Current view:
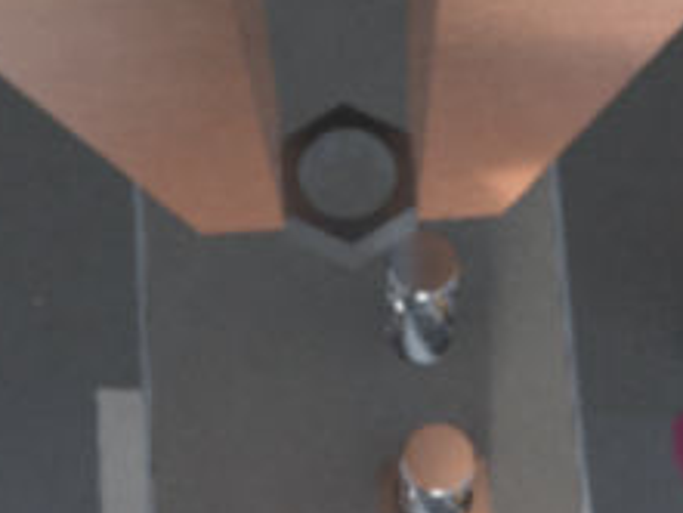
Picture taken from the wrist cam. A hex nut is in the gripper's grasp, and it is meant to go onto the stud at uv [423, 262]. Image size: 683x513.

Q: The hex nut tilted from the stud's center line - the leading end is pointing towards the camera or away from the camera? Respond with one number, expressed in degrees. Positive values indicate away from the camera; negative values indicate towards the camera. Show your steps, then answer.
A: If it were straight, the hex nut would be seen about 22° from end-on
It's seen about 22° from end-on
Its back end leans 22 - 22 = 0°
=> 0

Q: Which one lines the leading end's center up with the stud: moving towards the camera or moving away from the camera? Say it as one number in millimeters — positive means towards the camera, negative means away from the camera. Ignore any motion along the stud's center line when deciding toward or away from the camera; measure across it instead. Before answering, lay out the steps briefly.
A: Leading end at (349, 200), stud at (423, 262)
Gap along the axis ≈ 6.9 mm
Pushed straight on, it lands at (351, 233)
Its miss has a component of 29.5 px away from the camera
Scale that way ≈ 11.92 px/mm
Offset = 29.5 / 11.92 = 2.5 mm
=> 2.5

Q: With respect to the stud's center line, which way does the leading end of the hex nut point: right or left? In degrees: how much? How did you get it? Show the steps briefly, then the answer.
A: Leading end at (349, 200)
10 mm back along its center line: (345, 144)
If it were straight, that would be at (345, 145)
The difference has a component of 0.1 px left
At about 14.45 px/mm, that's 0.1 / 14.45 = 0.0 mm
Its back end leans asin(0.0 / 10) = 0° that way
=> 0°
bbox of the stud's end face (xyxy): [386, 228, 459, 297]
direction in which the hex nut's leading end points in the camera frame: [-0.02, 0.21, 0.98]
